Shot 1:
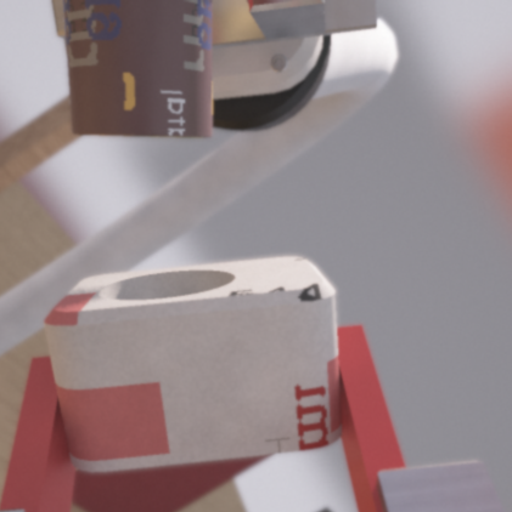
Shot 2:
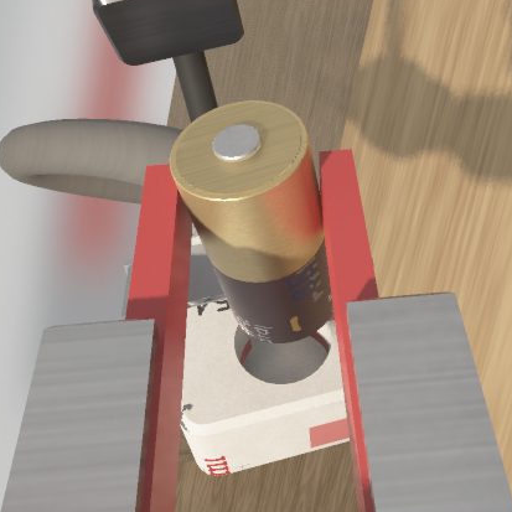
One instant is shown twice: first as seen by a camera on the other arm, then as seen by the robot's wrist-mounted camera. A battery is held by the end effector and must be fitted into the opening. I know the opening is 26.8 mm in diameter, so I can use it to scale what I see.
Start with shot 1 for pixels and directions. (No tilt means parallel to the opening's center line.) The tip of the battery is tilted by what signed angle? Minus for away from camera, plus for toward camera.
-2°
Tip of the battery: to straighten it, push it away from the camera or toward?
Toward
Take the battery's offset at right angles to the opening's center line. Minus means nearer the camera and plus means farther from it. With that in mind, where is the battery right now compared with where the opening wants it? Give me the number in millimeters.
+4.8 mm
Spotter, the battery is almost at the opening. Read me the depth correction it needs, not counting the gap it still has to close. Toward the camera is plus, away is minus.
+4.8 mm
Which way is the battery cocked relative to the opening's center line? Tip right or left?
left
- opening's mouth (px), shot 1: (167, 283)
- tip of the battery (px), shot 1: (143, 137)
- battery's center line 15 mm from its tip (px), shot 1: (140, 49)
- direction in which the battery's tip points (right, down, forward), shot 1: [-0.02, 0.95, 0.32]
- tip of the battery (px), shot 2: (285, 294)
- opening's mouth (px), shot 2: (282, 338)
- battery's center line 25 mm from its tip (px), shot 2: (264, 230)
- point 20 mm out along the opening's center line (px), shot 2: (277, 297)
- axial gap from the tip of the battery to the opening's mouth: 27.4 mm
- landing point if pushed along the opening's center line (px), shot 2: (291, 351)
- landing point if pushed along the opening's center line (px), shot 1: (162, 279)
